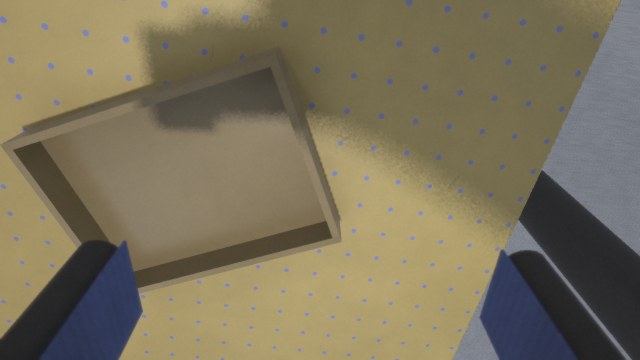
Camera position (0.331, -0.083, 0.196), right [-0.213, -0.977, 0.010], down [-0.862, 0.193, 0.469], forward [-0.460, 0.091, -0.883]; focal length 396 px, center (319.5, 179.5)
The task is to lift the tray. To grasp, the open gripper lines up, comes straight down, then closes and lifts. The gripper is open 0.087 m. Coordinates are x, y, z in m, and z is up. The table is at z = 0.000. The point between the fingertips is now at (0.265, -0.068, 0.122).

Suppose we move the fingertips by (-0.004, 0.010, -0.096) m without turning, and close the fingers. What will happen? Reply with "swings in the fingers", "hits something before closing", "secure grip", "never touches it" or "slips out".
never touches it

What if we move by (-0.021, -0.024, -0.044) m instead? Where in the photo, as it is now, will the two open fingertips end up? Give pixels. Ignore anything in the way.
(271, 226) and (509, 232)

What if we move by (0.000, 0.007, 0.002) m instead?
(103, 289) and (463, 296)
